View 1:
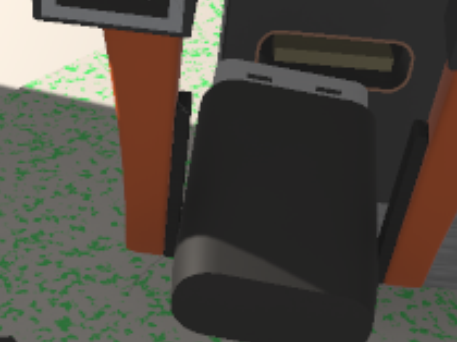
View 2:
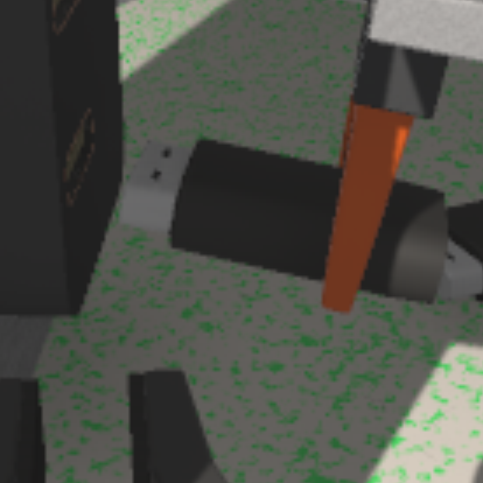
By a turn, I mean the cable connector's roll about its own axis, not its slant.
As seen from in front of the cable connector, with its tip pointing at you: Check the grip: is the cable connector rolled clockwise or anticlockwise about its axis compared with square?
anticlockwise
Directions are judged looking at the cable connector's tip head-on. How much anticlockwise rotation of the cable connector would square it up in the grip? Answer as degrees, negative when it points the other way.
-4
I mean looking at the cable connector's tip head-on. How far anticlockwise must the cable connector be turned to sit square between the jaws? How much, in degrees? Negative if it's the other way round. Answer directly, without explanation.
-4
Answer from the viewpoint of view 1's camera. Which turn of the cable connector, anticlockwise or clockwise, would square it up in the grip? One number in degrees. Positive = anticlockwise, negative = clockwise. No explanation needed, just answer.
4
